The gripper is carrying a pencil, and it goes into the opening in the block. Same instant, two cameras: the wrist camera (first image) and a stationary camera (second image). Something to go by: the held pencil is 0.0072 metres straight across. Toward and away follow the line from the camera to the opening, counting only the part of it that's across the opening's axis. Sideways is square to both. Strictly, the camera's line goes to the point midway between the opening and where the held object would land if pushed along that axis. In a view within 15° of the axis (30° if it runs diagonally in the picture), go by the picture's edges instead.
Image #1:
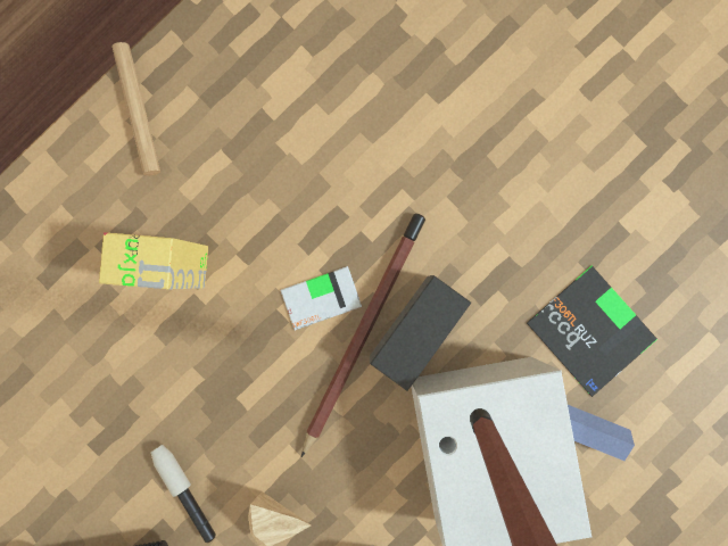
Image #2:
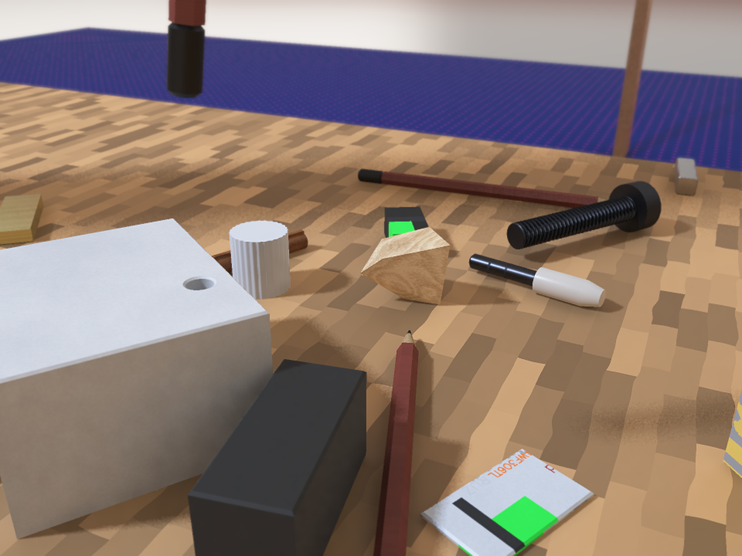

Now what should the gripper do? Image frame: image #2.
Swing the pencil's rear end 7° to the left, pivoting on its leading end. Move the pencil 0.9 mm to the left and 27.1 mm away from the viewer. Then slide it straight in.
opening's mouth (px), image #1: (447, 445)
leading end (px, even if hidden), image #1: (479, 418)
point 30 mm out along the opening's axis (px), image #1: (459, 470)
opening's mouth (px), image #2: (199, 282)
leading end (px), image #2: (184, 95)
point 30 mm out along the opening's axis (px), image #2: (188, 175)
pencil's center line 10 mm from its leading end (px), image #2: (186, 44)
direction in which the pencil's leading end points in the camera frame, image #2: [-0.14, 0.90, 0.42]
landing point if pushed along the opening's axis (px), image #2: (208, 330)
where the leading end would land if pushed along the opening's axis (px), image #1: (452, 385)
